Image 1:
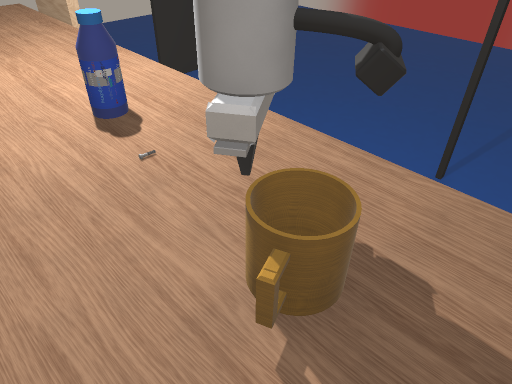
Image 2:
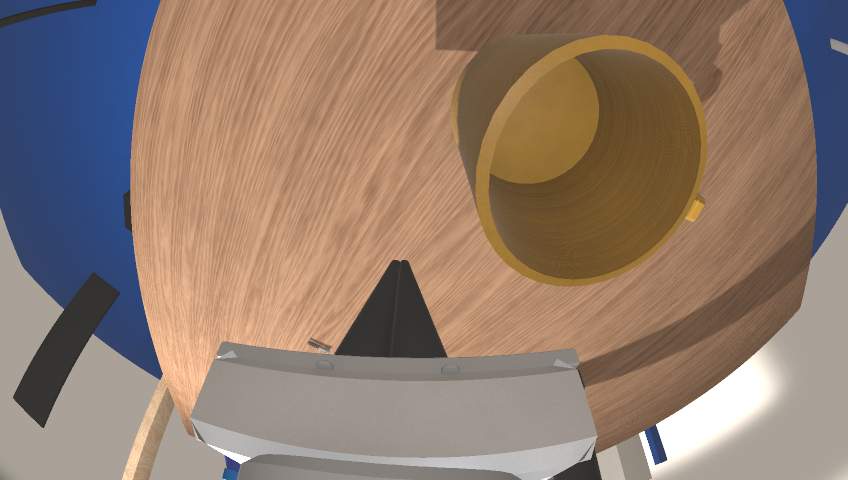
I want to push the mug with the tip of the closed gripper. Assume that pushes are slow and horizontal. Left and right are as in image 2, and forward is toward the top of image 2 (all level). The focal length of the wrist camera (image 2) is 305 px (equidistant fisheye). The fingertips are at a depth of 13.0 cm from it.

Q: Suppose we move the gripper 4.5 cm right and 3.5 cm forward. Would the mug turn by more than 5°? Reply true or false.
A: false
